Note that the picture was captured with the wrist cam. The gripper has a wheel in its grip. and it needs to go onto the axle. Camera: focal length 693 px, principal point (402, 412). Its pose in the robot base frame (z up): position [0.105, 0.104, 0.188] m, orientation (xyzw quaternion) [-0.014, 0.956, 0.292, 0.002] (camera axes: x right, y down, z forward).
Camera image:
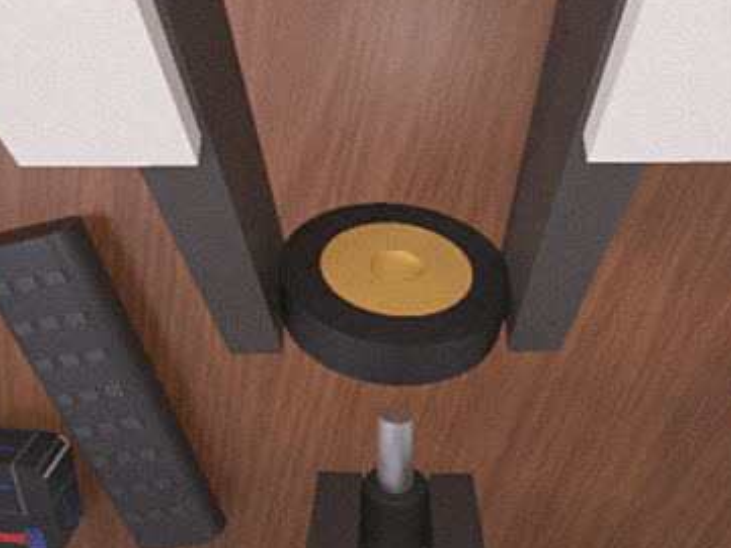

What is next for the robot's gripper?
Swing the wheel's back end 4° left and 15° away from the camera, pivoting on its leading end. Move the wheel 1.5 mm right and 2.1 mm away from the camera. Then slide it straight on.
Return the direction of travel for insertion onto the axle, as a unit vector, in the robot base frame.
[0.00, 1.00, 0.02]
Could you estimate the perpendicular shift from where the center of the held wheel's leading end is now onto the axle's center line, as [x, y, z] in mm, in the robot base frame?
[-1.5, 0.0, -2.1]
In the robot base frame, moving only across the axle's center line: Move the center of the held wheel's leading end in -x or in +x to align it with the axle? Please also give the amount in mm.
1.5 mm -x
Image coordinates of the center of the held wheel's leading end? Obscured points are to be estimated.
(392, 309)
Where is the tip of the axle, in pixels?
(397, 413)
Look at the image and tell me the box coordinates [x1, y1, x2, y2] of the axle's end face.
[378, 403, 415, 424]
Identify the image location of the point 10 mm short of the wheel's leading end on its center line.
(397, 267)
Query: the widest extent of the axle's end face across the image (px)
37
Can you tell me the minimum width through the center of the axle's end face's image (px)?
20
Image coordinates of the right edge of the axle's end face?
(415, 414)
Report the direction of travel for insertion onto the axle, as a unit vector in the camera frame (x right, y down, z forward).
[-0.03, 0.84, 0.54]
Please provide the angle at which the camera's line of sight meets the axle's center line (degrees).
57
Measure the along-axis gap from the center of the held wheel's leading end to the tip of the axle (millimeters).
25.3
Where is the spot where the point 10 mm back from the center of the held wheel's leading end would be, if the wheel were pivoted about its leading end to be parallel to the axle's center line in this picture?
(393, 260)
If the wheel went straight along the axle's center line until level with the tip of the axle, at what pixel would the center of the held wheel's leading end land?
(389, 418)
